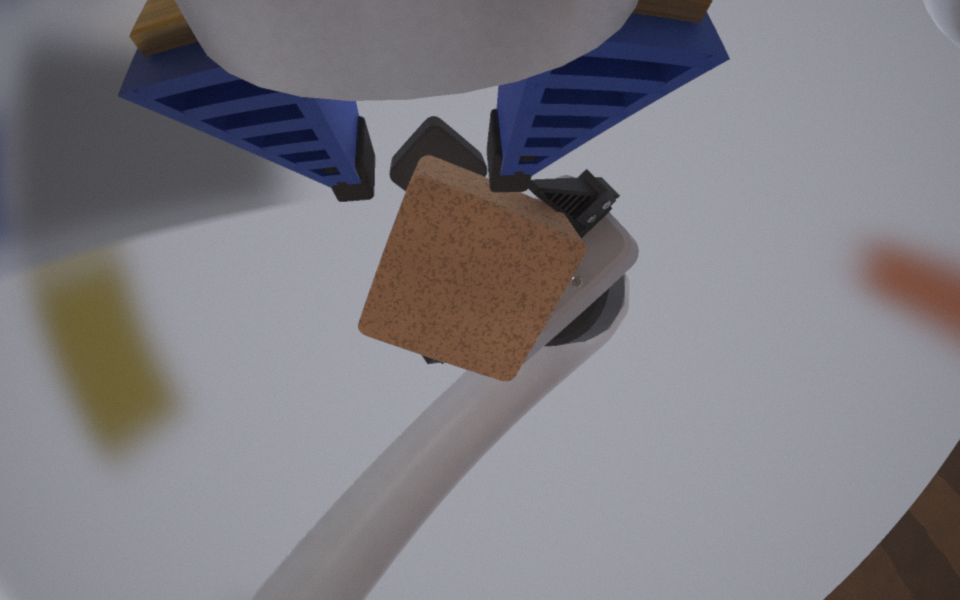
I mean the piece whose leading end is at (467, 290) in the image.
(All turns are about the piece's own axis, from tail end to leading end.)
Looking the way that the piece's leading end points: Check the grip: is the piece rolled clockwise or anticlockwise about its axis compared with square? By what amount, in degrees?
19° clockwise

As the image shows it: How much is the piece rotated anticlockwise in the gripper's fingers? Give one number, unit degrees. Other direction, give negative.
19

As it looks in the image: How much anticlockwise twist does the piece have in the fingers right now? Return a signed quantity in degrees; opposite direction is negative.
19

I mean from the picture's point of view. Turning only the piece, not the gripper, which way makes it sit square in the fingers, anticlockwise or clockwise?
clockwise
